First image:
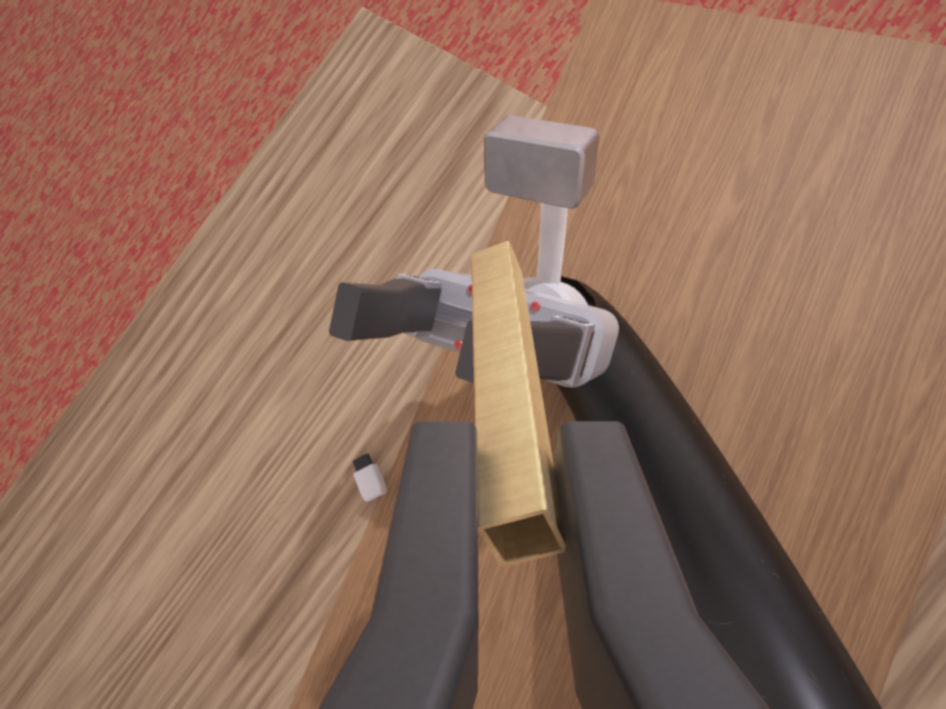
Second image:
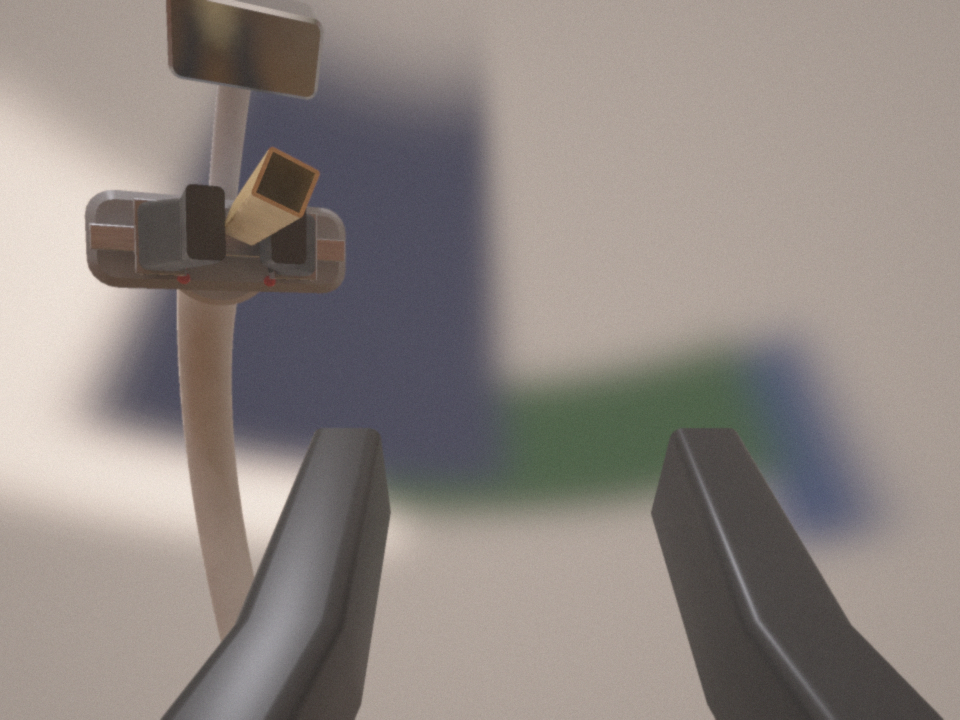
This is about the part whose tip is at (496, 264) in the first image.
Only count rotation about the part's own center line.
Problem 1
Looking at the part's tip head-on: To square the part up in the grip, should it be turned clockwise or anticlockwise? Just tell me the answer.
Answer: anticlockwise

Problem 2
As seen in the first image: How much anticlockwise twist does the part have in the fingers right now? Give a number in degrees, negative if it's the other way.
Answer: +22
